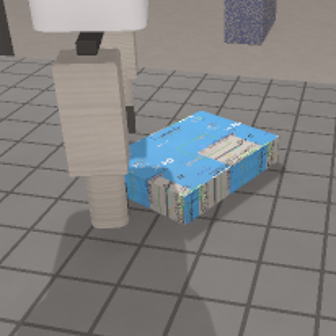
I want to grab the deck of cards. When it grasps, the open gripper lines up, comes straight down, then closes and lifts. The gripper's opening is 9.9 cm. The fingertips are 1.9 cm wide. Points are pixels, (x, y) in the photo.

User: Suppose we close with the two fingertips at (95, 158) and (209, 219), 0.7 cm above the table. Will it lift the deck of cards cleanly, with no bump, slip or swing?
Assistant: Yes.
